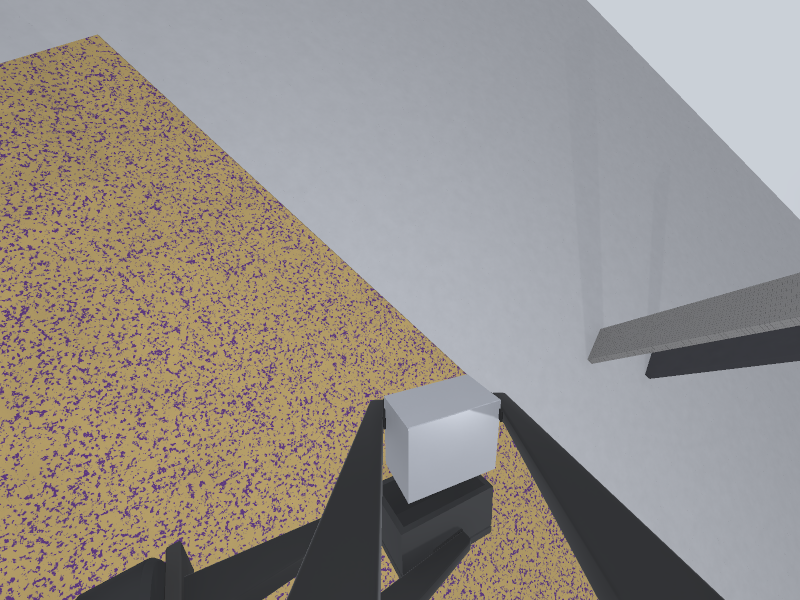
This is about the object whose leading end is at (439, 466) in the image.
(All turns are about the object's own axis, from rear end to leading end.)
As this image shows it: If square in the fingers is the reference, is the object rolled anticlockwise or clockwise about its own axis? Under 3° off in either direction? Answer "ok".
anticlockwise
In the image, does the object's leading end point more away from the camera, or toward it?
away
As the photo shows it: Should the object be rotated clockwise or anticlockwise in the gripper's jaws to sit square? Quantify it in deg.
clockwise, 22°
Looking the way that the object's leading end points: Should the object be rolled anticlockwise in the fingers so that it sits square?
no
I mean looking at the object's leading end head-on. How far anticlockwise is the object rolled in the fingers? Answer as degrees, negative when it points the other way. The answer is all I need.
-22
